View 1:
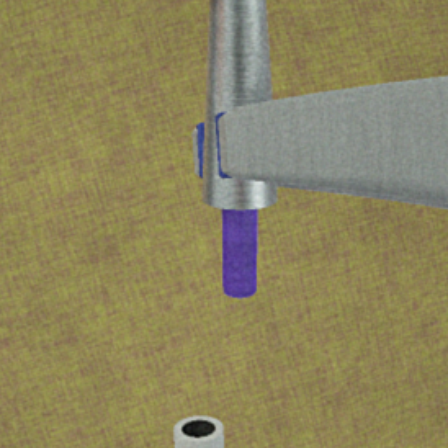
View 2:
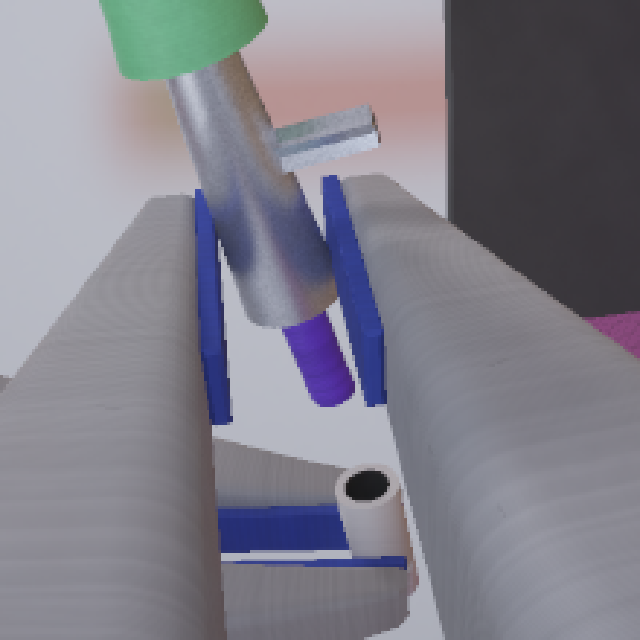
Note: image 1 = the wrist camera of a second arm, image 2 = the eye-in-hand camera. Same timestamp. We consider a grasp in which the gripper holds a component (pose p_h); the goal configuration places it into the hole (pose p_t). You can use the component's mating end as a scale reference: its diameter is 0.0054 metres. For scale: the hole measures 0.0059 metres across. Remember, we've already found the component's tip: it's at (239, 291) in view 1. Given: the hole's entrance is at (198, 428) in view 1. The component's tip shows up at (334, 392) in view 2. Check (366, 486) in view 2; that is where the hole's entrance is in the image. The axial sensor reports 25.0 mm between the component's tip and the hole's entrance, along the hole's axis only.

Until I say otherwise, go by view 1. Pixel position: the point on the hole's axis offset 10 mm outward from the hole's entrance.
(196, 378)
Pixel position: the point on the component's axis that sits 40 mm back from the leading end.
(238, 32)
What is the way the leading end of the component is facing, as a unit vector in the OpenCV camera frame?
[0.02, 0.88, 0.47]
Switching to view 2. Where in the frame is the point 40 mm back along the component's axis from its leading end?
(216, 101)
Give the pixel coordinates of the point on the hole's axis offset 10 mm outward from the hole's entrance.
(355, 436)
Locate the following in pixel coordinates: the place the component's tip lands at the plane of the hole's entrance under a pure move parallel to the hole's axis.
(366, 526)
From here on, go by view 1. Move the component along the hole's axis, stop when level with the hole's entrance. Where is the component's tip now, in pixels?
(241, 426)
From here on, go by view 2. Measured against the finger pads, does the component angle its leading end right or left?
right
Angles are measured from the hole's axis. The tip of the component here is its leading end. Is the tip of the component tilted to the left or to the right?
The tip is tilted to the right.
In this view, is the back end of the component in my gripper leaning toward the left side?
Yes
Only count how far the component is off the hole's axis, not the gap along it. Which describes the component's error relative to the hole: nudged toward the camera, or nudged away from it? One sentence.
It's nudged toward the camera.
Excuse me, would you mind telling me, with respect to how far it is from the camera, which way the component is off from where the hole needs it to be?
Too near the camera
